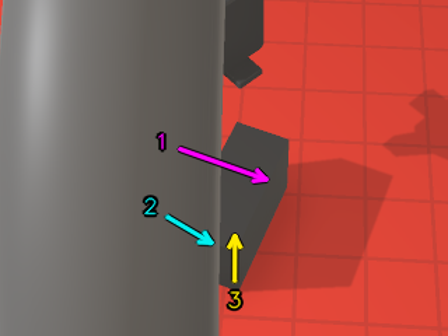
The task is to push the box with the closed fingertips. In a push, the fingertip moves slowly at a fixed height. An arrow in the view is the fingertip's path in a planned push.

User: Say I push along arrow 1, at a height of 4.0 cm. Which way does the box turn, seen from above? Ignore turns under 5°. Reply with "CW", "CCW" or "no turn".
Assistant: CW
